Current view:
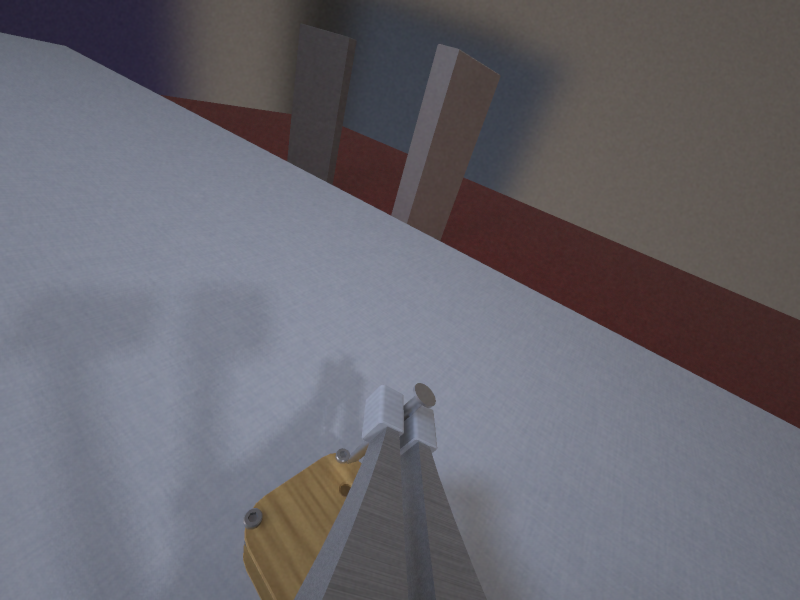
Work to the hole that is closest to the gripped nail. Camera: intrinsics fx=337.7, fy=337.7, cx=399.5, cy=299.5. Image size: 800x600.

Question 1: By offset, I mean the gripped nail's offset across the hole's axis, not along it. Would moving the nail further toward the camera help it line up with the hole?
Yes

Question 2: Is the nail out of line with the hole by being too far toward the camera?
No

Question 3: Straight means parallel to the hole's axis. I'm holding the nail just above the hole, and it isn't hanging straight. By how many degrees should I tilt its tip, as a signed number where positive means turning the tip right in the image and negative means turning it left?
20.7°

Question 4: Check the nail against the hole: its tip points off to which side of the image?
Left

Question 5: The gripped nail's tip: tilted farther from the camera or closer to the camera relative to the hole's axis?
Closer
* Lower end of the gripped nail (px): (347, 463)
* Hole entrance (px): (346, 489)
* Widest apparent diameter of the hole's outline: 13 px
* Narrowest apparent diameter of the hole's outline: 12 px
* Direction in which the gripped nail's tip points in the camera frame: [-0.60, 0.68, 0.42]
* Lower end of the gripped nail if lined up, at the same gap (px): (352, 473)
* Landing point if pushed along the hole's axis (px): (342, 478)
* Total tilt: 21.3 deg
